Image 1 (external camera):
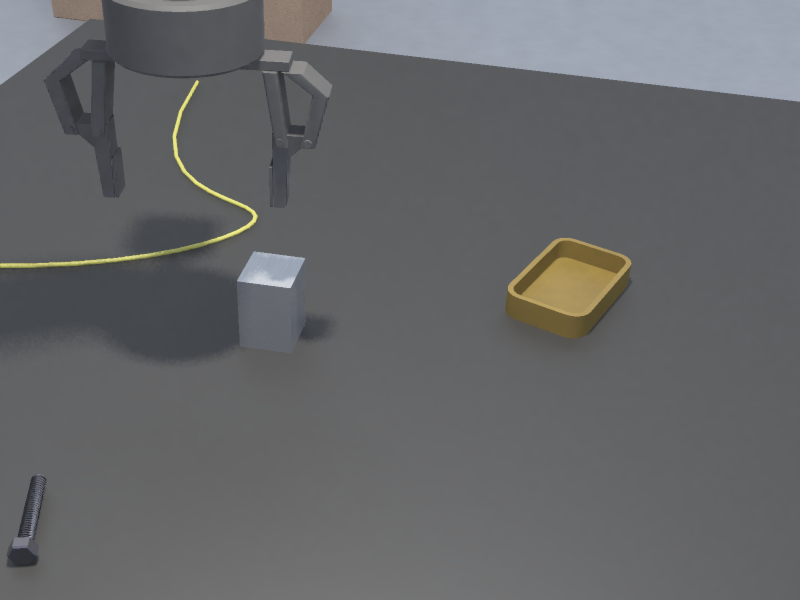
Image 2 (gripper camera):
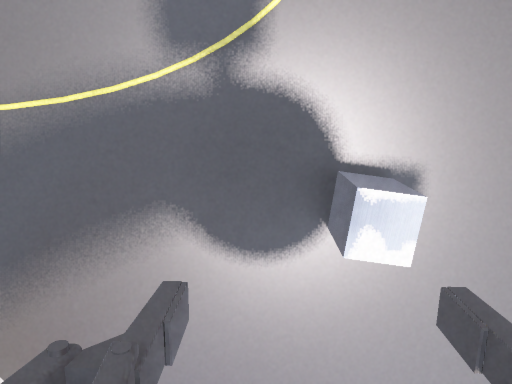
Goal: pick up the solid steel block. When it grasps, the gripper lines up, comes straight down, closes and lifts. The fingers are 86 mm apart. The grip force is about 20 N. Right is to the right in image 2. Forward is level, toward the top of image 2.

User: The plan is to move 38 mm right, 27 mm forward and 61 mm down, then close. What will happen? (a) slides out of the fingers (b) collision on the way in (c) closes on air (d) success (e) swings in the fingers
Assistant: d

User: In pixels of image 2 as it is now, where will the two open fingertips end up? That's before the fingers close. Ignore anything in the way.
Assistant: [289, 189] and [466, 191]

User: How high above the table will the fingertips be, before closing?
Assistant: 39 mm
